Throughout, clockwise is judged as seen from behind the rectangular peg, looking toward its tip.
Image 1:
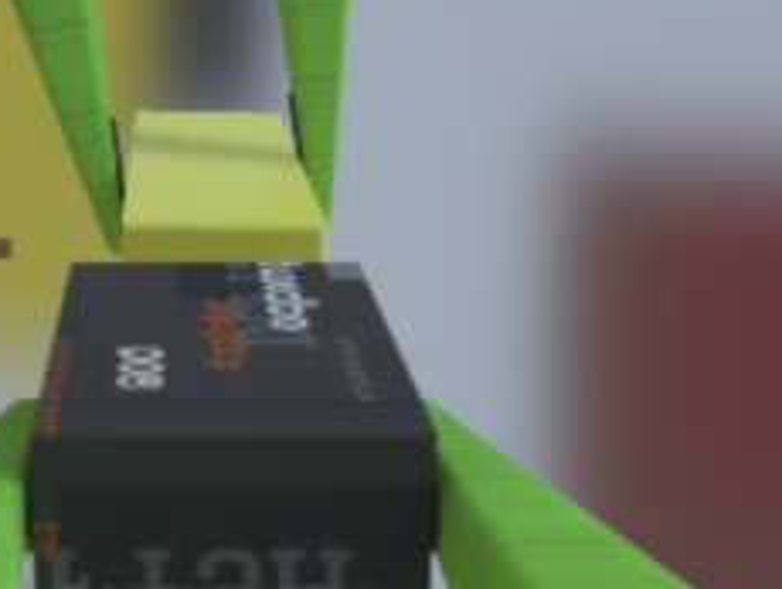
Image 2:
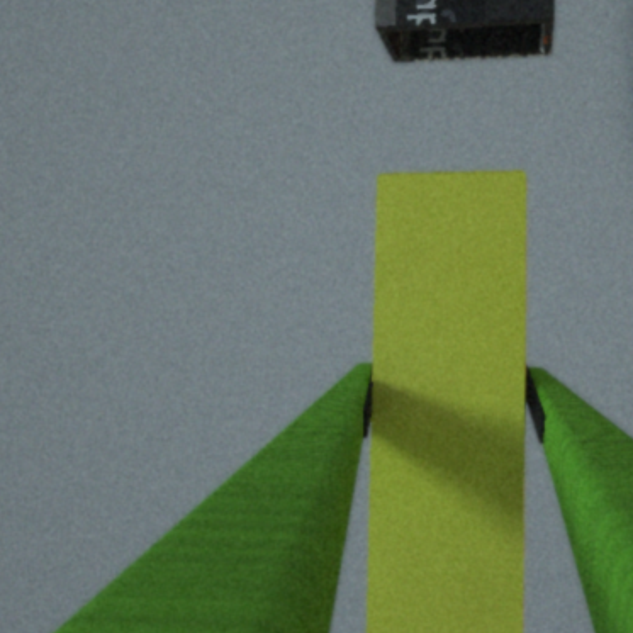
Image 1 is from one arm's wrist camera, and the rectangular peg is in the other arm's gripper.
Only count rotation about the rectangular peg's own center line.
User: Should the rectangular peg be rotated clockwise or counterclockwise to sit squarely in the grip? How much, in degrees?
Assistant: clockwise, 9.4°
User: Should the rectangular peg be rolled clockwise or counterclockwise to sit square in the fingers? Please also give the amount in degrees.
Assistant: clockwise, 9.4°
